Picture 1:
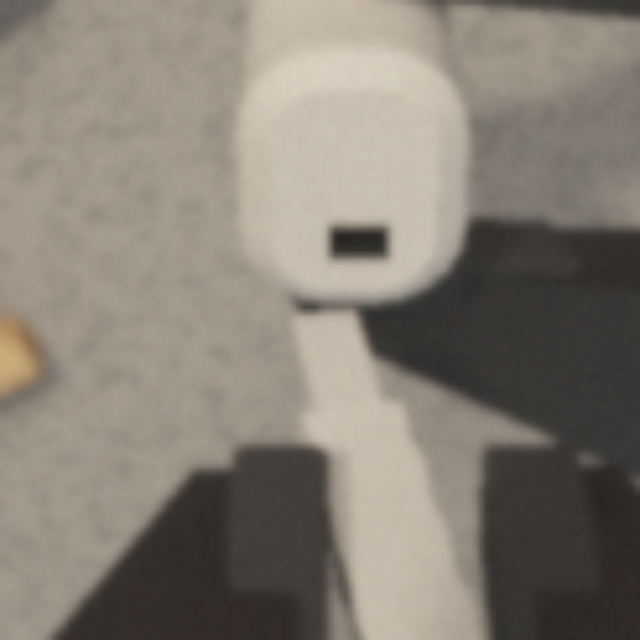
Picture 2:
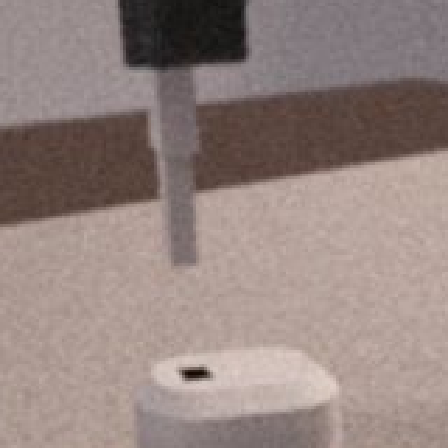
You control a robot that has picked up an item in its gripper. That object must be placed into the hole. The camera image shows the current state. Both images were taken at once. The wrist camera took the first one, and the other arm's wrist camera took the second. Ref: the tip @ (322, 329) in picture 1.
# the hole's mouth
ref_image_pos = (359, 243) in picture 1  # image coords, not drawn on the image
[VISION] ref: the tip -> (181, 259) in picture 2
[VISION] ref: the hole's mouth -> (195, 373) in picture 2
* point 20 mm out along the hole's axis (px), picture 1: (363, 382)
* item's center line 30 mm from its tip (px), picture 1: (405, 604)
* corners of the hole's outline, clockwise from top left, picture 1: (327, 225), (390, 224), (390, 261), (327, 261)
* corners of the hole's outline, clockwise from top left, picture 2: (176, 368), (205, 365), (214, 378), (184, 381)
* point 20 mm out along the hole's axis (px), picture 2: (185, 192)
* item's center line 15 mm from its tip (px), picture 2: (172, 123)
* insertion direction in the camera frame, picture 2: [0.05, 0.96, 0.27]
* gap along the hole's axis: 12.3 mm
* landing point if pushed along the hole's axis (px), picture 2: (187, 366)
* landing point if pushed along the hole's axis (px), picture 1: (322, 247)
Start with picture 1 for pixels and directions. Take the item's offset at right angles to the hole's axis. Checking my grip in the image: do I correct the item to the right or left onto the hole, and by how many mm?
Right, 2.9 mm
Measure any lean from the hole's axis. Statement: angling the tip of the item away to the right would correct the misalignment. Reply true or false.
true
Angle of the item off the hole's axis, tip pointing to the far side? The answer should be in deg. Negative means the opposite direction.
-2
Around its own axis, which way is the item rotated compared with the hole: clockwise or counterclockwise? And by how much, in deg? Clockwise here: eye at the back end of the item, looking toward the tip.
0°
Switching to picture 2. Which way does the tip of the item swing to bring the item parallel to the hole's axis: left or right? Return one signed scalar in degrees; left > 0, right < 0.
0
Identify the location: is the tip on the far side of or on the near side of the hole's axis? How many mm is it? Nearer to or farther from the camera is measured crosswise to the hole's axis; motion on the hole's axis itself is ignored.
far side, 2.8 mm
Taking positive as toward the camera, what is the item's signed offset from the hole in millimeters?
-2.8 mm
